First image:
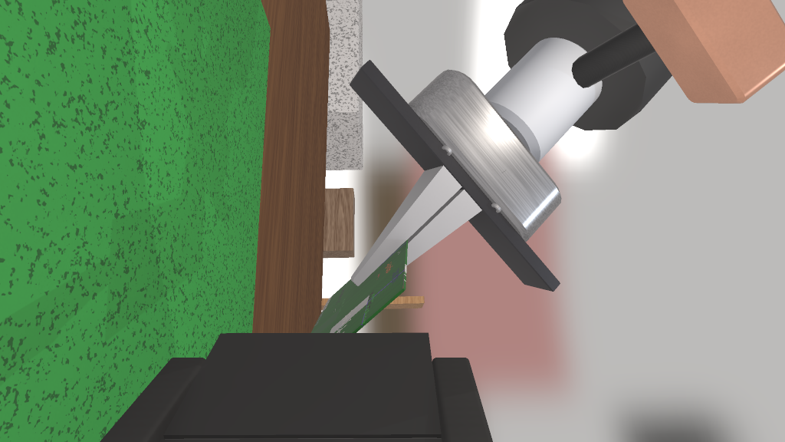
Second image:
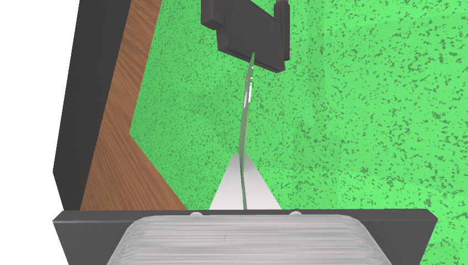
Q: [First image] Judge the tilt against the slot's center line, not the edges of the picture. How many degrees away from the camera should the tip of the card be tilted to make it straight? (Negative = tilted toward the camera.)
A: 11.6°
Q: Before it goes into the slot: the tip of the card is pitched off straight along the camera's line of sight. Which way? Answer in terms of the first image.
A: Toward the lens
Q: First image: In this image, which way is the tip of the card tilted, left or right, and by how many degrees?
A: Left, 5.2 degrees
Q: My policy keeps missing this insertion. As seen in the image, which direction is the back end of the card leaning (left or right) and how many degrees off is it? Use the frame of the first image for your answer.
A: Right, 5.2 degrees
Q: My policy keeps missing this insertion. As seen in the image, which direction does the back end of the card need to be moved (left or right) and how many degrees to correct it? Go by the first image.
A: Left, 5.2 degrees
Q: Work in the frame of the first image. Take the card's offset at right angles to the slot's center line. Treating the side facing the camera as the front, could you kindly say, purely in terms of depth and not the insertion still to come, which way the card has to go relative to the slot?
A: Toward the front
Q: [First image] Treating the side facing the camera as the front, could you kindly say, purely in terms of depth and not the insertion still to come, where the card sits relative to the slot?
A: Behind it
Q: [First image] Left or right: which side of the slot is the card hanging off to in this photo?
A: right
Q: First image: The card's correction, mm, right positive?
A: -4.2 mm
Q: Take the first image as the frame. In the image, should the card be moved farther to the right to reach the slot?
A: No
